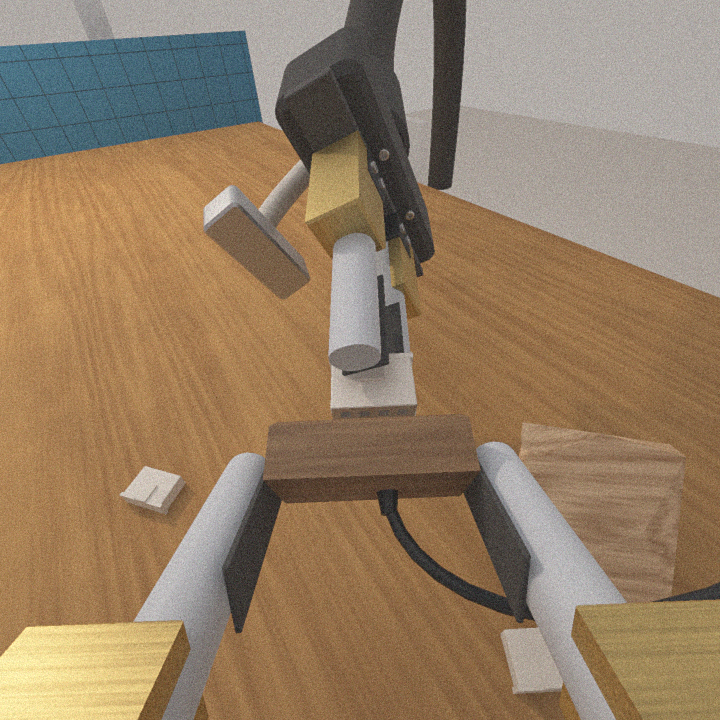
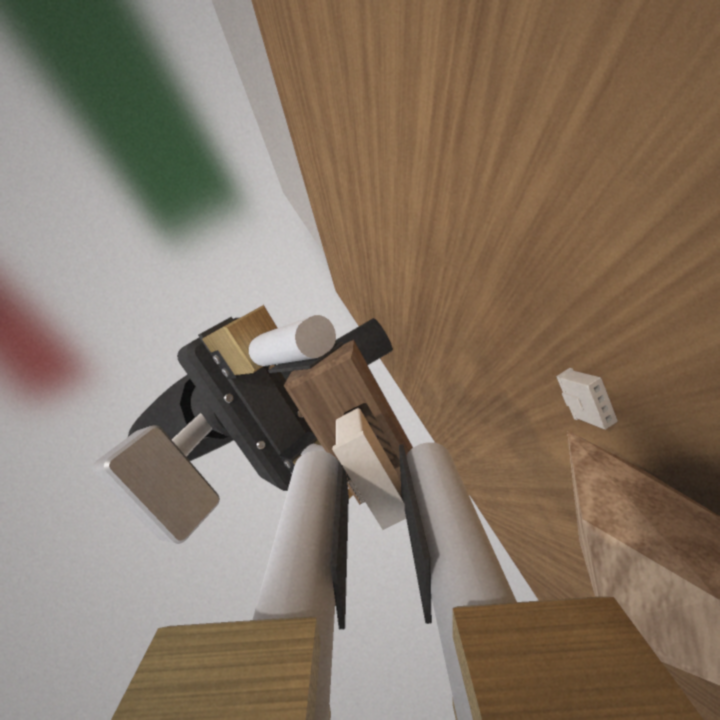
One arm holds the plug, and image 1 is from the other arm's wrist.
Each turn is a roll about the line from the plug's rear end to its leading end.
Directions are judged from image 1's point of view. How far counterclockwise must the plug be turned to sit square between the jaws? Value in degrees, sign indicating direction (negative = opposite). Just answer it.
24
